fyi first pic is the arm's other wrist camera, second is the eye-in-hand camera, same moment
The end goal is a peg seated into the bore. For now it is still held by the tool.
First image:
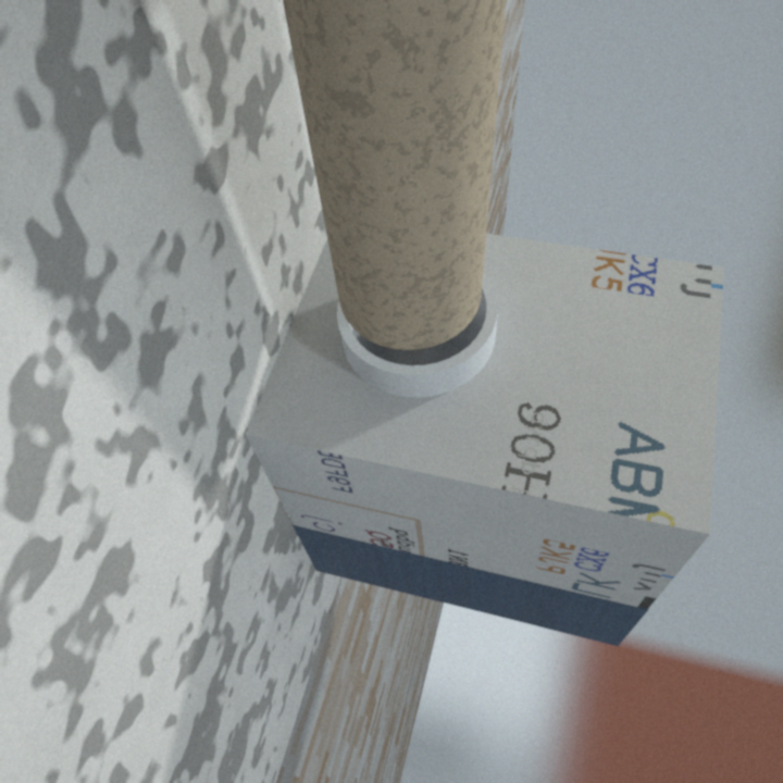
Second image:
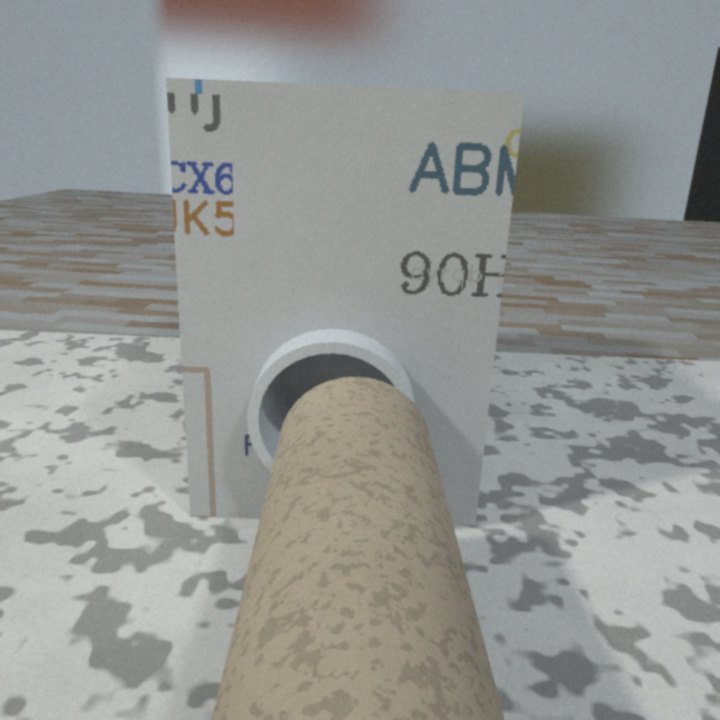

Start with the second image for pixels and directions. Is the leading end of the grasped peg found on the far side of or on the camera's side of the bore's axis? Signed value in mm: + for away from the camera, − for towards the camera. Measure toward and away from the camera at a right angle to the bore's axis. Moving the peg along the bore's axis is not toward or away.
-0.5
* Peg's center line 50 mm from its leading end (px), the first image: x=399, y=84
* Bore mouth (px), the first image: x=416, y=307
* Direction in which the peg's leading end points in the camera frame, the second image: [-0.01, -0.31, 0.95]
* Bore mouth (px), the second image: x=331, y=422

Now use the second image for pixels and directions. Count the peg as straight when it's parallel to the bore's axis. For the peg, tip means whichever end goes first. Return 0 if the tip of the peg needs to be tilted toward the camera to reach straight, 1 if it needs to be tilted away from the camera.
0

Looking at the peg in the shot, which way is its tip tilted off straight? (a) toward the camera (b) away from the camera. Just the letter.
b

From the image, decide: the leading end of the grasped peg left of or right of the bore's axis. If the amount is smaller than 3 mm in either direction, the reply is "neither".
Right
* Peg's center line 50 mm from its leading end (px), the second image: x=356, y=617
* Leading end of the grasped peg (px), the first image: x=409, y=290
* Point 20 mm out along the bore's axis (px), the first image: x=412, y=247
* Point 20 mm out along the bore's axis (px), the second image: x=327, y=467

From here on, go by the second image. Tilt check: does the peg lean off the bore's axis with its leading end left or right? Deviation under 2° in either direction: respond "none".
none

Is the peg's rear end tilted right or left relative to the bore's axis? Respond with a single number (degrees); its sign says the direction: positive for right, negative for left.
1
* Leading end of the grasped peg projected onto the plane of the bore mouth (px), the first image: x=412, y=325
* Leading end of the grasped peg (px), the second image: x=354, y=447
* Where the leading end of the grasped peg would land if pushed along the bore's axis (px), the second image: x=355, y=421

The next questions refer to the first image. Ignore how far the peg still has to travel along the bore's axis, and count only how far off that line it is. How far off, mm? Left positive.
1.2 mm
